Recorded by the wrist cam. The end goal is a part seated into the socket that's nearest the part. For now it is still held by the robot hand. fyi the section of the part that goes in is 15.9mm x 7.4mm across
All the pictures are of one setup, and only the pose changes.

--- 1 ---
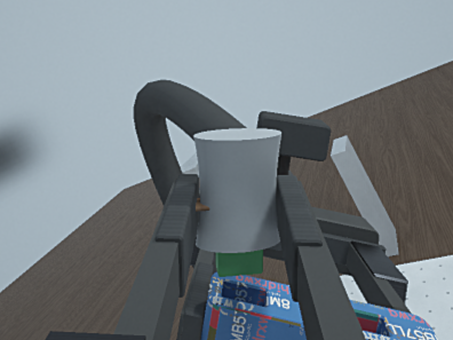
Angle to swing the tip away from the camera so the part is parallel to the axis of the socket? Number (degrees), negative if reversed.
0
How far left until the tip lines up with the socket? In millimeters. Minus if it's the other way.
-4
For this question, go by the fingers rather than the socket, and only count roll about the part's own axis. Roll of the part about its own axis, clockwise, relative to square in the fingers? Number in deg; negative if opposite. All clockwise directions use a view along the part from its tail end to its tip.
-10
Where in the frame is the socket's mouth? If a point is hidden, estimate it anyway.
[244, 292]
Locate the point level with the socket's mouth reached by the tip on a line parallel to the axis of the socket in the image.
[234, 293]

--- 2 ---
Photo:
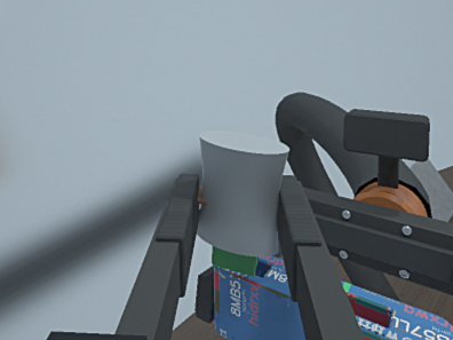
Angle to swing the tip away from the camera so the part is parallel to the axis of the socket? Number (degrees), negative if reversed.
-9
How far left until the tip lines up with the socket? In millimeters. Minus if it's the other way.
-5
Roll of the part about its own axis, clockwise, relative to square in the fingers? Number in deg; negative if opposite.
+14
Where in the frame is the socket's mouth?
[248, 263]
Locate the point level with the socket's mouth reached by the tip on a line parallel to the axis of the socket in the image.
[234, 275]

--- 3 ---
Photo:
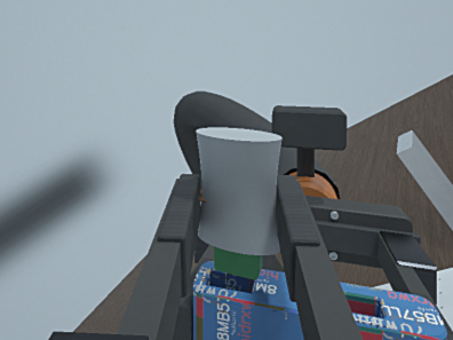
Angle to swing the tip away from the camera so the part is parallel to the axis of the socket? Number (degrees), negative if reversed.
0
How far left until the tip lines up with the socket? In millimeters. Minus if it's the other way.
+3
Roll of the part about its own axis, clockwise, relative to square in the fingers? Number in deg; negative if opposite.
+17
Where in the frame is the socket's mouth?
[230, 280]
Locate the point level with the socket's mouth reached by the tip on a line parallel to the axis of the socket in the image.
[238, 280]

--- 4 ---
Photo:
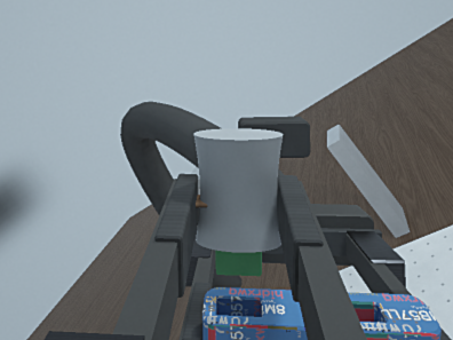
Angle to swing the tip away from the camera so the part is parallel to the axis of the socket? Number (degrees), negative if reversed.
0
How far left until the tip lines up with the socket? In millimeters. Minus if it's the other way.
0
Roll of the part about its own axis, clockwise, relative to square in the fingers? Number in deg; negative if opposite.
0
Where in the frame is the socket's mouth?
[238, 305]
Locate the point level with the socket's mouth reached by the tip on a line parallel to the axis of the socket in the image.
[238, 305]

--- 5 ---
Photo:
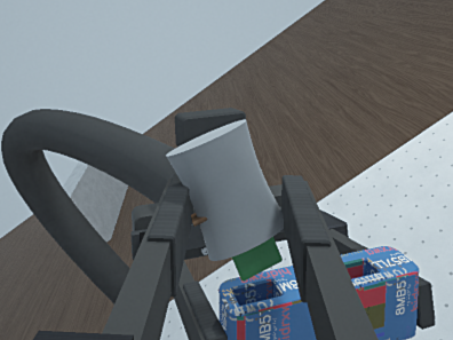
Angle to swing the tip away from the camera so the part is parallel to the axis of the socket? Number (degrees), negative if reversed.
+1
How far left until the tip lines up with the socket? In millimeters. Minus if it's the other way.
+1
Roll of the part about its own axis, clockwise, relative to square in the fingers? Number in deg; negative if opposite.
-13
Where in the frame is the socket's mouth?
[257, 291]
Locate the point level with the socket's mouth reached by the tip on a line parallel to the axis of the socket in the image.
[260, 296]

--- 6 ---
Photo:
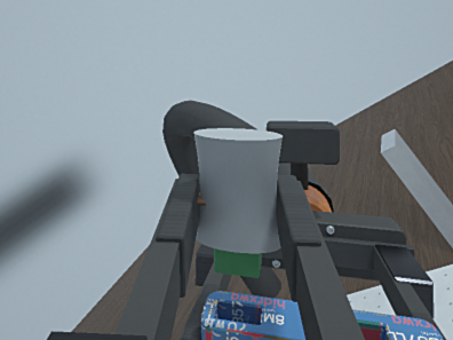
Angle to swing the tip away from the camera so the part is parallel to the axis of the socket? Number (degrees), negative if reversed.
0
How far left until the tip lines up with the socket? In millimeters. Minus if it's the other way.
0
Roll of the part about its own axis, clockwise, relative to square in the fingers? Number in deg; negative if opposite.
+8
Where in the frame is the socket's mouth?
[238, 311]
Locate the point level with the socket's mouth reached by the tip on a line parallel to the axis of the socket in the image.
[238, 311]

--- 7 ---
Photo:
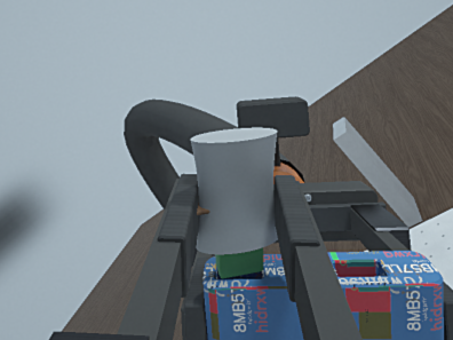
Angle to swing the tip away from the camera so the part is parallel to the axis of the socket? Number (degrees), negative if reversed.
-2
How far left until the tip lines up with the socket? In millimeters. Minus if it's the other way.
0
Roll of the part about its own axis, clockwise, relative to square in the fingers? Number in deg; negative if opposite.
-16
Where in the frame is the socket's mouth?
[239, 270]
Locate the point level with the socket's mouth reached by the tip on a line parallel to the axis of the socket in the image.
[239, 270]

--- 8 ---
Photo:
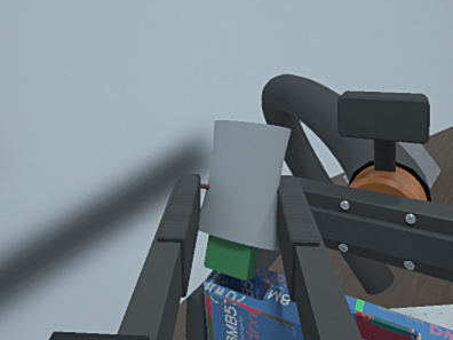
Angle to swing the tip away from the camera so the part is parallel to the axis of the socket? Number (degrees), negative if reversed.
+27
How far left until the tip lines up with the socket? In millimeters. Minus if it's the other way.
-5
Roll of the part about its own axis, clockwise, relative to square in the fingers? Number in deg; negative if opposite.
+25
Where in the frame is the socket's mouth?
[243, 282]
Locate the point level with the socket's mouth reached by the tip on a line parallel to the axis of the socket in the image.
[229, 283]
